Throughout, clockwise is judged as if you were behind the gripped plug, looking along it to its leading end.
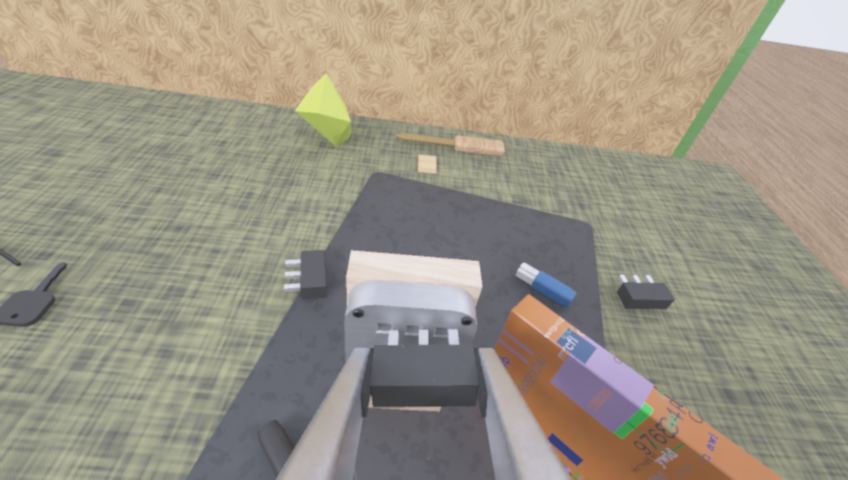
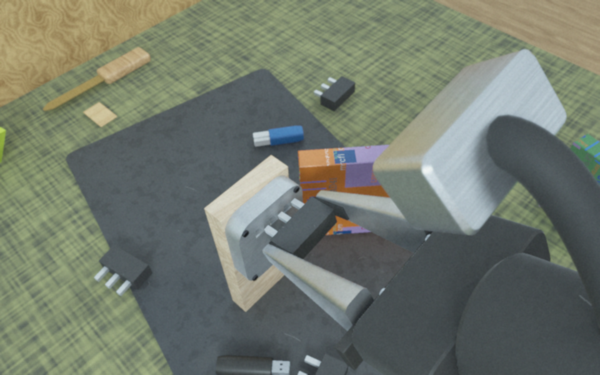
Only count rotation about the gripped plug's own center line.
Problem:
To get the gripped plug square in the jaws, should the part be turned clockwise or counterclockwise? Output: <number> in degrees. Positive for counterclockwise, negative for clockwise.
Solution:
0
